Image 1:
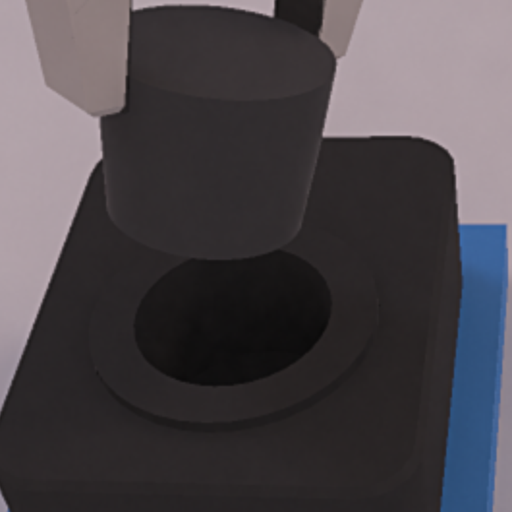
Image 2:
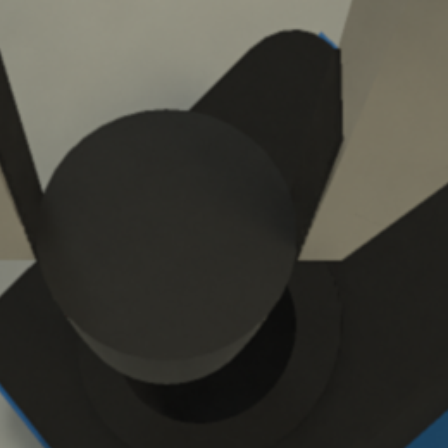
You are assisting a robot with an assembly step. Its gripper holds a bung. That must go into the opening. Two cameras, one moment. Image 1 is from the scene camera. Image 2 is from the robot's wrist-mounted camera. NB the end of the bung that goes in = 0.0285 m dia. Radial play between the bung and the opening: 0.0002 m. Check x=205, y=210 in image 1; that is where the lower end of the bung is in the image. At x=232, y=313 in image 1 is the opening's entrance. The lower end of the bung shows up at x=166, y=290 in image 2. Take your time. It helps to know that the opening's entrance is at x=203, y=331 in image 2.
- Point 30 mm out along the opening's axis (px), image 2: x=137, y=270
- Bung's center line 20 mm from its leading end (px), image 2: x=166, y=240

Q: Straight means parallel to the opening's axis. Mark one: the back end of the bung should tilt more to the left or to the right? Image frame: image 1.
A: left
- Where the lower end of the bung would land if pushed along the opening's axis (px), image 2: x=204, y=325
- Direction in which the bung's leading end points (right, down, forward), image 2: [0.00, 0.13, 0.99]

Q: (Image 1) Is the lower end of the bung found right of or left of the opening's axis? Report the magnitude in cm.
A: Left, 0.04 cm
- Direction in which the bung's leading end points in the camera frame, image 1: [-0.13, 0.80, 0.59]
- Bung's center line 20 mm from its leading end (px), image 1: x=215, y=68
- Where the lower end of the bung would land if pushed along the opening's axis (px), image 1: x=228, y=309

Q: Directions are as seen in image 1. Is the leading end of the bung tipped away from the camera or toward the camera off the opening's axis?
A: Toward

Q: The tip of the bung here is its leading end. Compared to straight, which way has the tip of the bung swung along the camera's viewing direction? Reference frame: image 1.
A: Toward the camera

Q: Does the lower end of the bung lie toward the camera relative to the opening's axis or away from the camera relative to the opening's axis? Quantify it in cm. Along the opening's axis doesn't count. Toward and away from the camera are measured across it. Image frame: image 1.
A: Away, 0.08 cm

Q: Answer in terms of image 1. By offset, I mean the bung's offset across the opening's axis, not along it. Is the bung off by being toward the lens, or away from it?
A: Away from the lens, 0.8 mm.
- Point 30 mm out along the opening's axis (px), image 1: x=192, y=142

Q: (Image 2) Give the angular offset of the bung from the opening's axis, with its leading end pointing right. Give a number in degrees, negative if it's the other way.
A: -18

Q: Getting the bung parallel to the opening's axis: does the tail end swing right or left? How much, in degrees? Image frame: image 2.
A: Left, 18°
